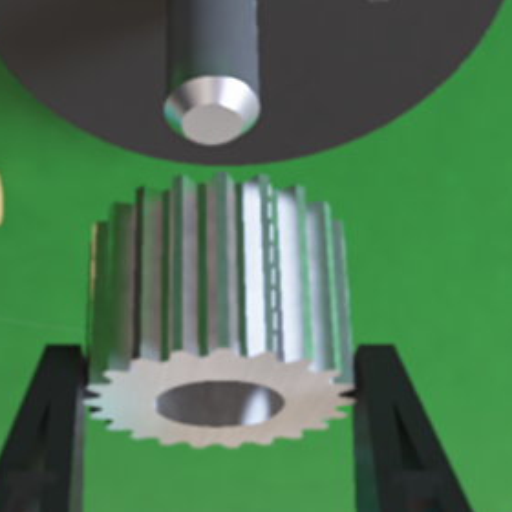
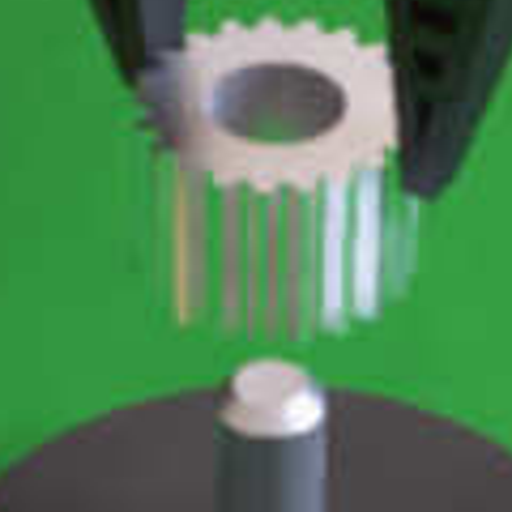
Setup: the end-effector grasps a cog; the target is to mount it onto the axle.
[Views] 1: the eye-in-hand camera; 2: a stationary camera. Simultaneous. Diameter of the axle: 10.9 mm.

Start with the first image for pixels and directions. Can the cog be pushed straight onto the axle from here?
Yes. It's lined up and straight, so push it straight on.
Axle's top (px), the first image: [212, 124]
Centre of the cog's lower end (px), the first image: [216, 249]
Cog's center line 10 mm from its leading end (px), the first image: [217, 332]
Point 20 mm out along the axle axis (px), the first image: [213, 278]
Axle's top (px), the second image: [269, 384]
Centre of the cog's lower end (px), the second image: [274, 254]
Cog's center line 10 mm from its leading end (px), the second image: [275, 171]
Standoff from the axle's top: 16 mm
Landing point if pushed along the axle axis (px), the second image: [272, 385]
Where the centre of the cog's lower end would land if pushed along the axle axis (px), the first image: [214, 124]
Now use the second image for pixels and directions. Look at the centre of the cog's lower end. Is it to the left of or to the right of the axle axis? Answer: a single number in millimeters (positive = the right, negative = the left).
0
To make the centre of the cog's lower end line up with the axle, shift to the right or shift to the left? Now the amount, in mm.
0 mm
